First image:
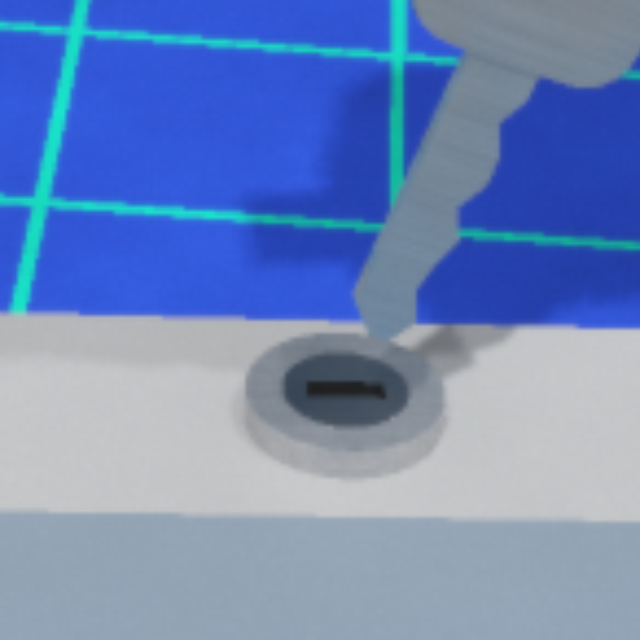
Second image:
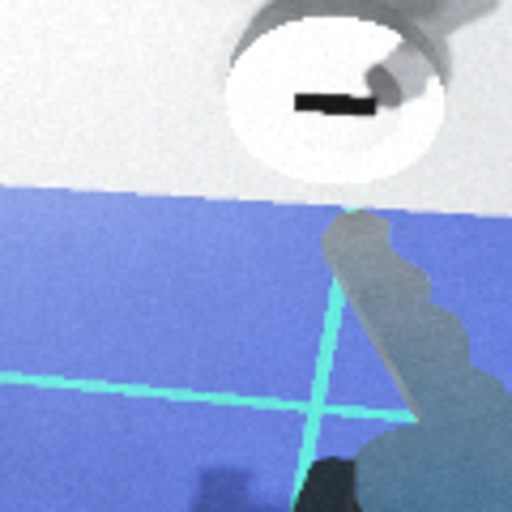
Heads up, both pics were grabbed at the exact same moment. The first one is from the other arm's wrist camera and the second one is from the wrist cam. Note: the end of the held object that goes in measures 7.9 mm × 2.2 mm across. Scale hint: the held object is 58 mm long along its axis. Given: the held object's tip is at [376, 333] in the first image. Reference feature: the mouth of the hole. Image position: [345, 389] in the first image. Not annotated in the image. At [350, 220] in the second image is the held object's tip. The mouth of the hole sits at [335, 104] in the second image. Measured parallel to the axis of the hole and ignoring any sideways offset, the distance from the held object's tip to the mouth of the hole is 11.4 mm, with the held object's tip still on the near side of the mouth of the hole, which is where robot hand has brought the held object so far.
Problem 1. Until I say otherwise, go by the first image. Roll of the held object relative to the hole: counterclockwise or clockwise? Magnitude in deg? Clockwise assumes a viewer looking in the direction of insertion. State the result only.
6° counterclockwise
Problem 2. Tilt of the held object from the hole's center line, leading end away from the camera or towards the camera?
Towards
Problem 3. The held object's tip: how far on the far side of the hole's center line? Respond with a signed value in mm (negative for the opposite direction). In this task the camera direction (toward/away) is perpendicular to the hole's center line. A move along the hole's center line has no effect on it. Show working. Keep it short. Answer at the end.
The first image: leading end at [376, 333], hole at [345, 389]
The second image: leading end at [350, 220], hole at [335, 104]
Let g be the gap along the axis, d the offset away from the first image's camera, and s the offset to the right in the first image
s ≈ 2.8 mm
In the first image it looks 6.2 mm out along the axis: 0.81 g + 0.58 d = 6.2
In the second image it looks 11.4 mm out along the axis: 0.63 g - 0.77 d + 0.09 s = 11.4
Solving: g = 11.4 mm, d = -5.2 mm
Answer: -5.2
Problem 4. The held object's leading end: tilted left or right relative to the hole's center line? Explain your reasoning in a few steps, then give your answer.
Leading end at [376, 333]
30 mm back along its center line: [493, 81]
If it were straight, that would be at [399, 84]
The difference has a component of 94.2 px right
At about 10.02 px/mm, that's 94.2 / 10.02 = 9.4 mm
Its back end leans asin(9.4 / 30) = 18° that way, so its leading end points left
Answer: Left
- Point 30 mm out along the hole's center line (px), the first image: [366, 152]
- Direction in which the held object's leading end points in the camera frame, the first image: [-0.41, 0.85, 0.34]
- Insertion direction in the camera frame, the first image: [-0.10, 0.82, 0.57]
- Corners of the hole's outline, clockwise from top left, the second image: [294, 90], [378, 96], [376, 117], [293, 111]
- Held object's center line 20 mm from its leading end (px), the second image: [420, 336]
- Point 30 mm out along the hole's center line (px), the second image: [323, 315]
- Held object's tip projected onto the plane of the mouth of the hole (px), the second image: [353, 146]
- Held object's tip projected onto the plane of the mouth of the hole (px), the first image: [368, 420]
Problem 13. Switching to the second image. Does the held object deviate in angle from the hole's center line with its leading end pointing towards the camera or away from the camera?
Away
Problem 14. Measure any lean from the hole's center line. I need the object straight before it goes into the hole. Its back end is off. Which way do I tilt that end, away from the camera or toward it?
Away from the camera.
